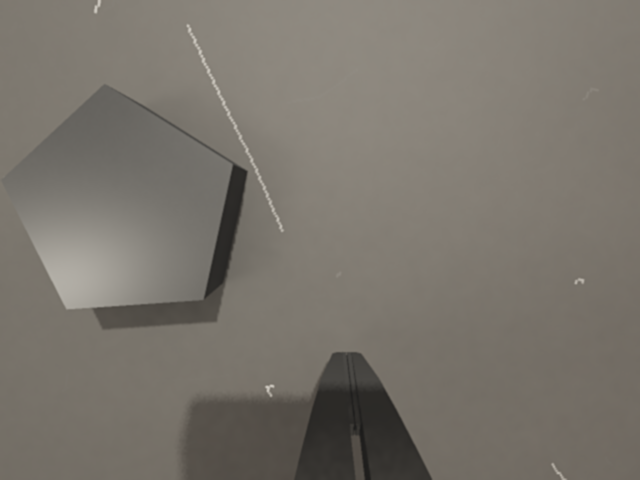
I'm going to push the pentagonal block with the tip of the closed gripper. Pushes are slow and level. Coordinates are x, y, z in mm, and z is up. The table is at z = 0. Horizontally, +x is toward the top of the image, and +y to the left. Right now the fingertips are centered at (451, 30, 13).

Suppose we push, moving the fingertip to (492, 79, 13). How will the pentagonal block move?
It slides along with almost no turn.

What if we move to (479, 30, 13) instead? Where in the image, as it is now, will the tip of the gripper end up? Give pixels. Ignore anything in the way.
(347, 274)

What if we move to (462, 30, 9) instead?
(345, 321)

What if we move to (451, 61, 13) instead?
(253, 356)
